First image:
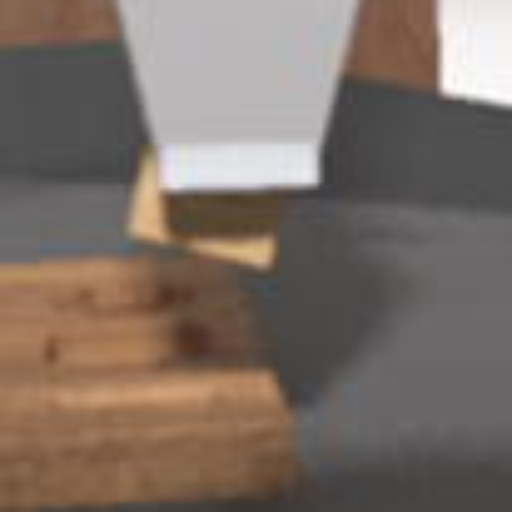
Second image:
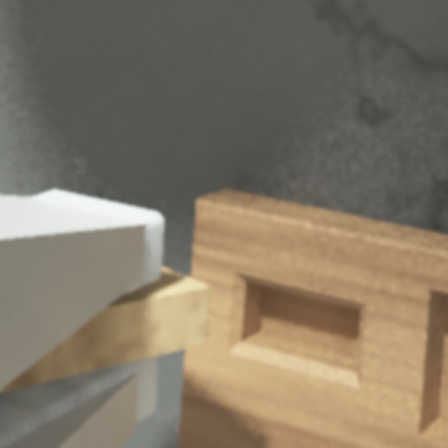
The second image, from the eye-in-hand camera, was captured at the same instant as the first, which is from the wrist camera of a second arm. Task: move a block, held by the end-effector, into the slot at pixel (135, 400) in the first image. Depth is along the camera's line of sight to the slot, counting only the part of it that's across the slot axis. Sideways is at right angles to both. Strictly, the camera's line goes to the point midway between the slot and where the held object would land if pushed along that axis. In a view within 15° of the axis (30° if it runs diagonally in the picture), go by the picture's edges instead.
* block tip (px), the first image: (195, 250)
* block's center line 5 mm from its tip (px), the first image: (204, 213)
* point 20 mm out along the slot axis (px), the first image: (127, 252)
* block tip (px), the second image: (171, 296)
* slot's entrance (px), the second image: (295, 328)
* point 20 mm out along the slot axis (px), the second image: (223, 370)
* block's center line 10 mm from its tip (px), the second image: (112, 308)
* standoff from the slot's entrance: 21 mm
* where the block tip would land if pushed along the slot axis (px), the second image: (250, 259)
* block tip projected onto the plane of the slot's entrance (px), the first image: (202, 412)

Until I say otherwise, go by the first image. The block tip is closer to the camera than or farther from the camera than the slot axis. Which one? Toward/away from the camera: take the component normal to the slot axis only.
closer

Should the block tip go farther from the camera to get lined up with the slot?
yes

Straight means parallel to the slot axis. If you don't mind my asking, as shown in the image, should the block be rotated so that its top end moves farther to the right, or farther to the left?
Its top end should move 17° farther to the left.

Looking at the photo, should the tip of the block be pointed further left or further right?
It should be pointed further right.

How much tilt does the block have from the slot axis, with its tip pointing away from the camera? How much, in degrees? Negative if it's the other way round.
1

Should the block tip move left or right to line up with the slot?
left

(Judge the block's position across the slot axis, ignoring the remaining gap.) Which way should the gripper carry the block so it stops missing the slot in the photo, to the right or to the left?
It should carry it to the left.

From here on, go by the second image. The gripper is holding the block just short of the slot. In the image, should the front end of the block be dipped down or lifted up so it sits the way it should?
up
